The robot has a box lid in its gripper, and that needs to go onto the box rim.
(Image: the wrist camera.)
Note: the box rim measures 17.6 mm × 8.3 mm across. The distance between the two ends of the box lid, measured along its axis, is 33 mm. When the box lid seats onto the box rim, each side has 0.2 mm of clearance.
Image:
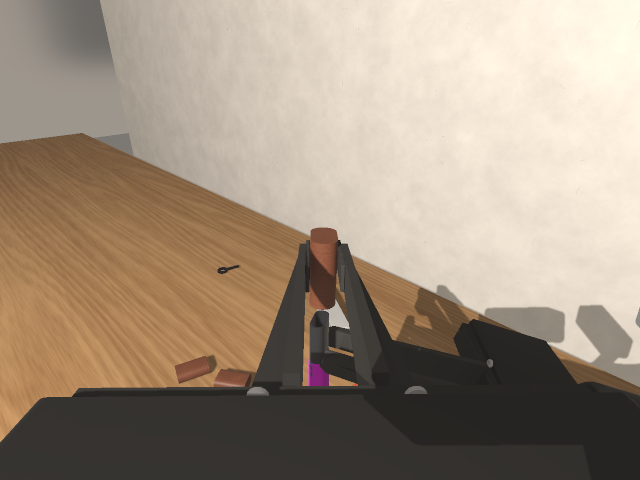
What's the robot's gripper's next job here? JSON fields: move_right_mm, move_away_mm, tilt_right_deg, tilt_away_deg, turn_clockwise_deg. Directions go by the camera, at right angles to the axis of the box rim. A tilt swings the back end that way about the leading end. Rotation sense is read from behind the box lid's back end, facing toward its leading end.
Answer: {"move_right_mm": -1.2, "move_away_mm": 12.5, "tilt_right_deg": -1, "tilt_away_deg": 0, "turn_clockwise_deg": 15}
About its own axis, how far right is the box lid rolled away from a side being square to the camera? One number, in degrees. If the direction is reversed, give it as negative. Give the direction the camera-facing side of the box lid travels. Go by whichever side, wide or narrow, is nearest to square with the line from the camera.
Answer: 2
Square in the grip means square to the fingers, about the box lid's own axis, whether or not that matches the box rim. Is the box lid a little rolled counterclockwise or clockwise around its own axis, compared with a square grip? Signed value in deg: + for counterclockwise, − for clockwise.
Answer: 0
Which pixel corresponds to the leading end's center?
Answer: [322, 298]
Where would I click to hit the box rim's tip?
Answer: [319, 318]
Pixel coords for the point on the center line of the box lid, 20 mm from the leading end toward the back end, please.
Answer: [323, 261]
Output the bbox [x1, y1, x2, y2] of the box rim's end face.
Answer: [309, 310, 329, 328]
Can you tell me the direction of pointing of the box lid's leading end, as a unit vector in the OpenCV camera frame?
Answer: [-0.02, 0.93, 0.36]
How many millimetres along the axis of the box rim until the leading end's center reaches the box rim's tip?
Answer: 20.2 mm
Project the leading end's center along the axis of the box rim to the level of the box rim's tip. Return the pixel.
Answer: [321, 332]
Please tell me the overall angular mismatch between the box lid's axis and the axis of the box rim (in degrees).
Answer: 1°
